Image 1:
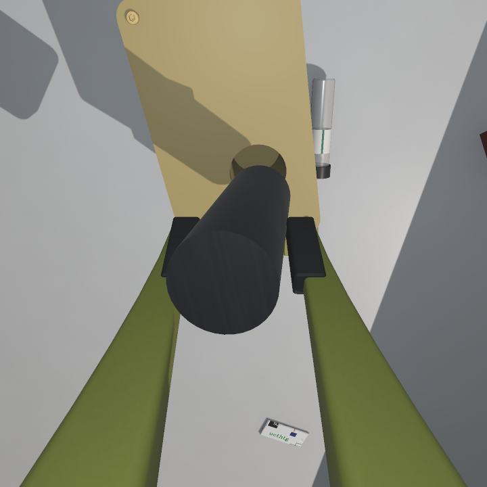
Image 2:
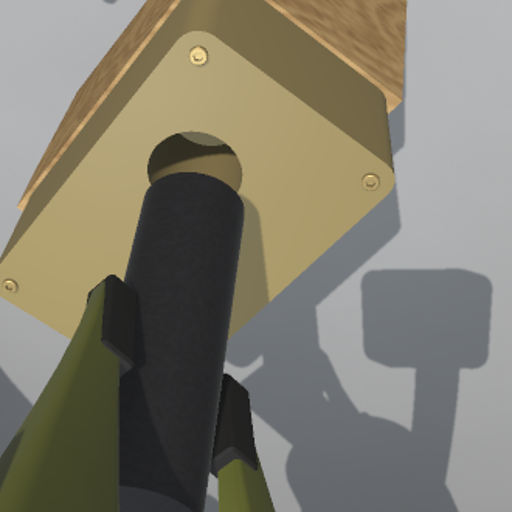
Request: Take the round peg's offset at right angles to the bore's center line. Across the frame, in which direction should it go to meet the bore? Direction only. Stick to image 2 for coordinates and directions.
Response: left
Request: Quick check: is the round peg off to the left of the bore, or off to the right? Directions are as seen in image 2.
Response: It's off to the right.
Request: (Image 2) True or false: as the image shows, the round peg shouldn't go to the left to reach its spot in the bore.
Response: False
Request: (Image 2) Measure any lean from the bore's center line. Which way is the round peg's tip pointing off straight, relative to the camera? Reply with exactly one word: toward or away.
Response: toward
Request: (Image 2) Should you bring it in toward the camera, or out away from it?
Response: Out away from it
